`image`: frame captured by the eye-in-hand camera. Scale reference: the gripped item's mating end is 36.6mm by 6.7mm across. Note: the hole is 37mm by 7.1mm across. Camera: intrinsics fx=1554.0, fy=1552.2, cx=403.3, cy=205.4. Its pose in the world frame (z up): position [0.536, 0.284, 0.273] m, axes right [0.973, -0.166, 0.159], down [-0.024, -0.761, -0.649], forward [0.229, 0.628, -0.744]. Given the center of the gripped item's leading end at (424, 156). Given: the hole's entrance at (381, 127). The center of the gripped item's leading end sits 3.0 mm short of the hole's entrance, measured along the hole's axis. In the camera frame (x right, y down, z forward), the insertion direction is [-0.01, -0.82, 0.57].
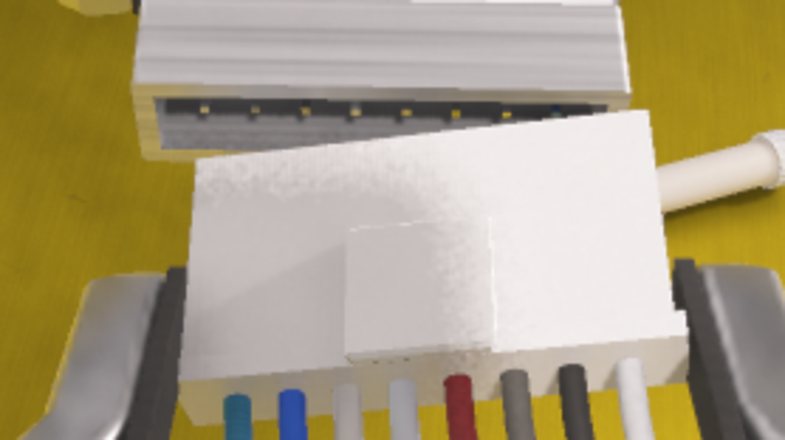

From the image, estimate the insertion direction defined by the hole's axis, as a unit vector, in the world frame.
[0.14, 0.98, 0.10]
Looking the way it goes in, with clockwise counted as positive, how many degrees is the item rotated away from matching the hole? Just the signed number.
-12
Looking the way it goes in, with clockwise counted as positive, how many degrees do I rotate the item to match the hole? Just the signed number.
+12
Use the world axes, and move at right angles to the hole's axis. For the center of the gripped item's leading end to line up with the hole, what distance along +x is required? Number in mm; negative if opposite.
-3
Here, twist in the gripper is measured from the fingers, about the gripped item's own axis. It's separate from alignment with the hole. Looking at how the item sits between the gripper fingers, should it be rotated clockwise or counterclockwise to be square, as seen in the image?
Clockwise
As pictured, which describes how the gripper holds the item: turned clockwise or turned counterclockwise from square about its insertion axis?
It's held turned counterclockwise from square.
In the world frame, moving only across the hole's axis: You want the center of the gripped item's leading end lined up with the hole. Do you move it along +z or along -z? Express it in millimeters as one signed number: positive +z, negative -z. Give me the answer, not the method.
0
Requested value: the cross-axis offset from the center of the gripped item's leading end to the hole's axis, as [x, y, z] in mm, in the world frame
[-3.5, 0.5, -0.5]
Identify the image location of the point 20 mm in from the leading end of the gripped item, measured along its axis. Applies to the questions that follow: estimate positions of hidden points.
(429, 371)
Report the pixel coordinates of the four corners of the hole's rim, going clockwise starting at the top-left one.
(153, 96), (608, 103), (596, 155), (161, 149)
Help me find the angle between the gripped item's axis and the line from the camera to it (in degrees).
53°
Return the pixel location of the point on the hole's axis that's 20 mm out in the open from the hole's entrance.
(381, 335)
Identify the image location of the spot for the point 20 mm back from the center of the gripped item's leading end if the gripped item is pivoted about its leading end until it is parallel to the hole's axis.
(429, 371)
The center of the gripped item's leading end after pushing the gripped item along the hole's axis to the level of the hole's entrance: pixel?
(423, 127)
